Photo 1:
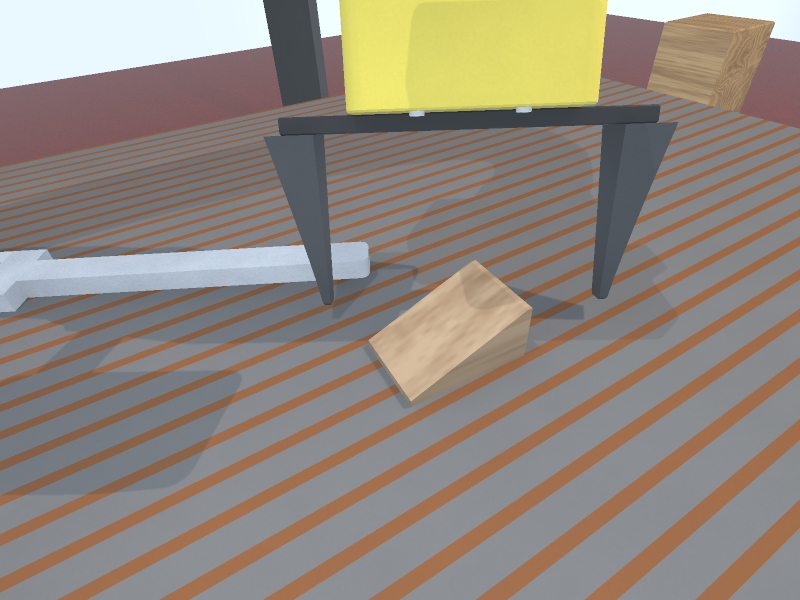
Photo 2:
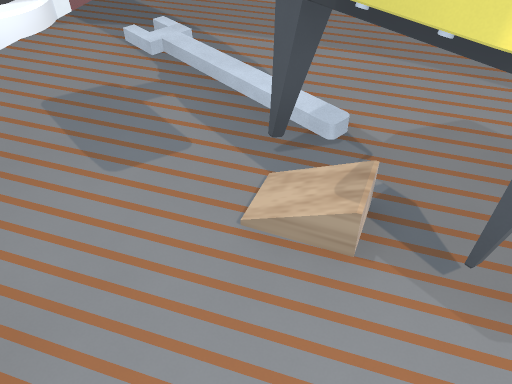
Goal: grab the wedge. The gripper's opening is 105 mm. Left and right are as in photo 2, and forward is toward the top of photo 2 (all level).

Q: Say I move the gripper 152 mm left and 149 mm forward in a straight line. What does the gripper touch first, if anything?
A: The wedge
